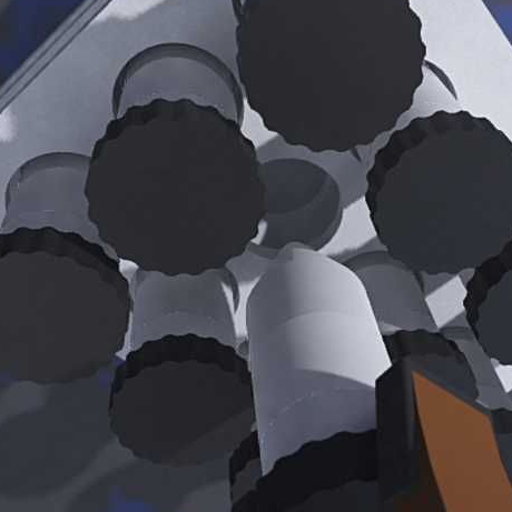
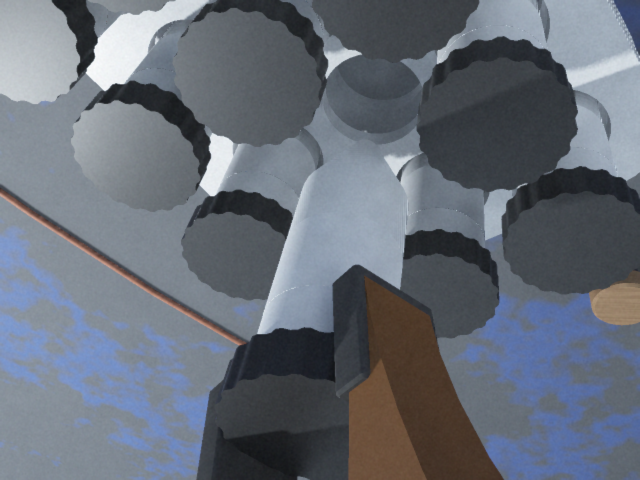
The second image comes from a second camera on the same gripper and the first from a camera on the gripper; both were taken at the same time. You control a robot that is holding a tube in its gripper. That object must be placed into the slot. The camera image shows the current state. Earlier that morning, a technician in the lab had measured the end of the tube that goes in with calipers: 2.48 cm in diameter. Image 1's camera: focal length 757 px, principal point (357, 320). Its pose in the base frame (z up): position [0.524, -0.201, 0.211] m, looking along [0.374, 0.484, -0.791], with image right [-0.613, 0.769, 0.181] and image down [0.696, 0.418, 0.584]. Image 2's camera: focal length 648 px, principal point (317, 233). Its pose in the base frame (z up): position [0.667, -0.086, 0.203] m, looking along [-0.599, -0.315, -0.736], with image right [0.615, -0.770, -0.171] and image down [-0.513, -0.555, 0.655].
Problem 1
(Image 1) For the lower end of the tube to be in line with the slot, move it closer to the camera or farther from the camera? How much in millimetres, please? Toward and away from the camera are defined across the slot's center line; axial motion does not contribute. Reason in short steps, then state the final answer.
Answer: Image 1: tip at (294, 253), slot at (286, 211)
Image 2: tip at (365, 149), slot at (372, 101)
Let g be the gap along the axis, d the offset away from image 1's camera, and s the offset to the right in image 1
s ≈ -0.5 mm
In image 1 it looks 9.5 mm out along the axis: 0.48 g + 0.88 d = 9.5
In image 2 it looks 12.2 mm out along the axis: 0.51 g - 0.83 d + 0.23 s = 12.2
Solving: g = 22.1 mm, d = -1.3 mm
Answer: Farther, 1.3 mm
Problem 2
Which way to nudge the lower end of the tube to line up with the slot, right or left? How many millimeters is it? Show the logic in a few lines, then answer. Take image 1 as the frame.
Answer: Tip at (294, 253), slot at (286, 211)
Gap along the axis ≈ 22.3 mm
Pushed straight in, it lands at (284, 207)
Its miss has a component of 1.8 px left
Scale that way ≈ 4.03 px/mm
Offset = 1.8 / 4.03 = 0.4 mm
Answer: Right, 0.4 mm
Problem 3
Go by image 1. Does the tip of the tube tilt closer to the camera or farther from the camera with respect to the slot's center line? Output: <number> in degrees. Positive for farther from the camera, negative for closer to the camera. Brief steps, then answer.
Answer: Tip at (294, 253)
50 mm back along its center line: (327, 402)
If it were straight, that would be at (327, 402)
The difference has a component of 0.1 px closer to the camera
At about 4.24 px/mm, that's 0.1 / 4.24 = 0.0 mm
Its rear end leans asin(0.0 / 50) = 0° that way
Answer: 0
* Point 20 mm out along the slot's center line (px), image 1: (296, 252)
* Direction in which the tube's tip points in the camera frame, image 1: [-0.18, -0.58, 0.79]
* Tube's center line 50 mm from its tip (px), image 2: (336, 291)
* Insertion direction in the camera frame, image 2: [0.17, -0.65, 0.74]
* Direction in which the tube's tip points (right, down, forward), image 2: [0.17, -0.66, 0.74]
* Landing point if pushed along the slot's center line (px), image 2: (374, 105)
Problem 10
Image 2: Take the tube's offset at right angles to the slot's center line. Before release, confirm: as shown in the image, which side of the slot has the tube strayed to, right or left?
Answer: Right
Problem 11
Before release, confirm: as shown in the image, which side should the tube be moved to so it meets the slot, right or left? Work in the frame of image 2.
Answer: Left
